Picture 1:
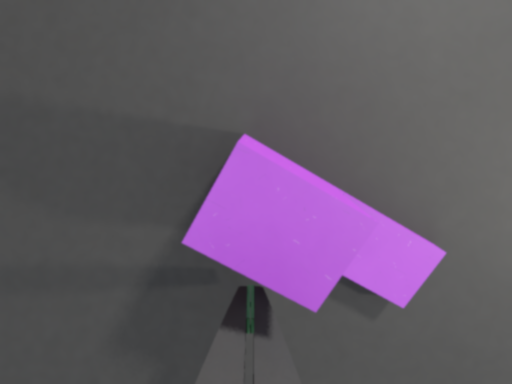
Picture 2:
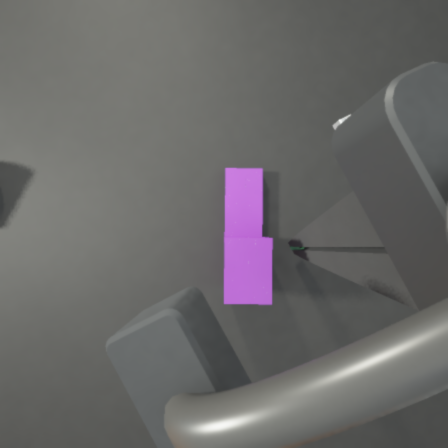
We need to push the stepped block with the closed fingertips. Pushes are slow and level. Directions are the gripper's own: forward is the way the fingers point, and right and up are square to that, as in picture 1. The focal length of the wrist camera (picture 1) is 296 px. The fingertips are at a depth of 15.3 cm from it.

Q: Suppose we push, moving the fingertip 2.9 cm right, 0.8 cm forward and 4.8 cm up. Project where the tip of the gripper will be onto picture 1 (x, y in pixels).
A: (312, 201)

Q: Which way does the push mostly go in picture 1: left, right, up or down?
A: up

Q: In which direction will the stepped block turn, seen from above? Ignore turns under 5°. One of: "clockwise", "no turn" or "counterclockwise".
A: counterclockwise
